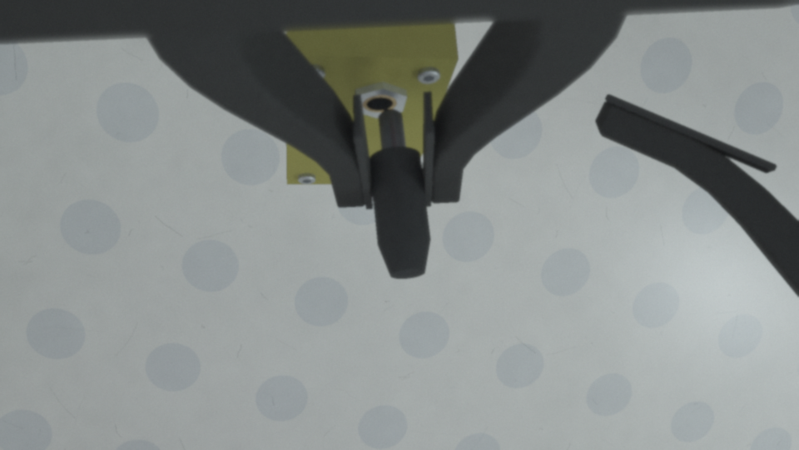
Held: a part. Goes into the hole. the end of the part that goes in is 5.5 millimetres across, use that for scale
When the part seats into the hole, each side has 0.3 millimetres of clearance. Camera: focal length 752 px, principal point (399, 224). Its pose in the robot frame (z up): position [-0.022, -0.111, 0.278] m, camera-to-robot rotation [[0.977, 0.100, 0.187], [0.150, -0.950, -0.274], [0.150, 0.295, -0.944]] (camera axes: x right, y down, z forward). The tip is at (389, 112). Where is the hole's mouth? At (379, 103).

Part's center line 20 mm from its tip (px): (399, 195)
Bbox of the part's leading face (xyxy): [381, 108, 398, 117]
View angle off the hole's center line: 60°
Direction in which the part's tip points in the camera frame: [-0.10, -0.94, 0.33]
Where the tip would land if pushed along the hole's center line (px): (389, 103)
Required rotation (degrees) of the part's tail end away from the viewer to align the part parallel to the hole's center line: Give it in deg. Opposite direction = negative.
-1
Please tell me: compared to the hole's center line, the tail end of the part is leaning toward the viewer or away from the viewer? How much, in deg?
1° away
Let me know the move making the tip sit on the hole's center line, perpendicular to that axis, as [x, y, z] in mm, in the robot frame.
[-2.1, -0.4, -0.2]
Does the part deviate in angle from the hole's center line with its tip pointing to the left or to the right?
Left
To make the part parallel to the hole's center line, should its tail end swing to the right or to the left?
Left
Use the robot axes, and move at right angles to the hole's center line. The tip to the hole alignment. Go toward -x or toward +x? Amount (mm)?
2.1 mm -x
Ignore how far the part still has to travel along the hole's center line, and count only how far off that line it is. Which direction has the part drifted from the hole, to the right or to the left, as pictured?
It has drifted to the right.
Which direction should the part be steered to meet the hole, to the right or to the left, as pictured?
It should be steered to the left.
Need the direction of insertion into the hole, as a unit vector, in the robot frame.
[-0.09, 0.78, -0.61]
